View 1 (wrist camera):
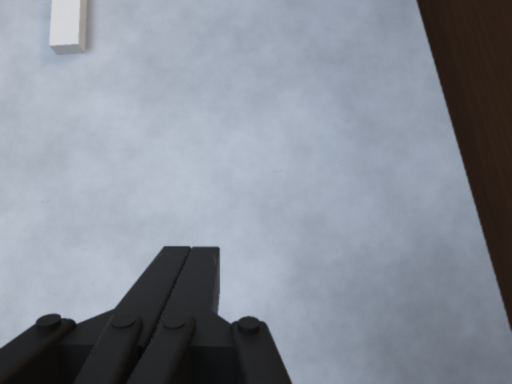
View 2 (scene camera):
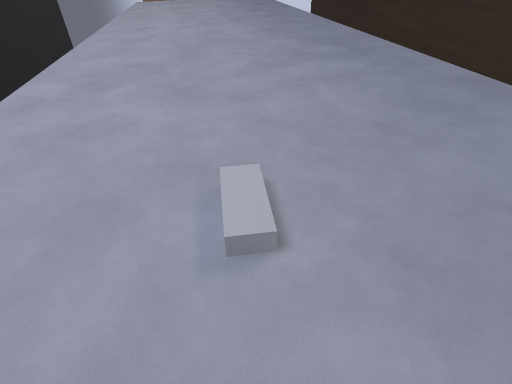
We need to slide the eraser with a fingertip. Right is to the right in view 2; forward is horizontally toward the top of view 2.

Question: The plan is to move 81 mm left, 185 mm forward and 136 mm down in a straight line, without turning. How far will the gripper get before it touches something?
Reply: All the way
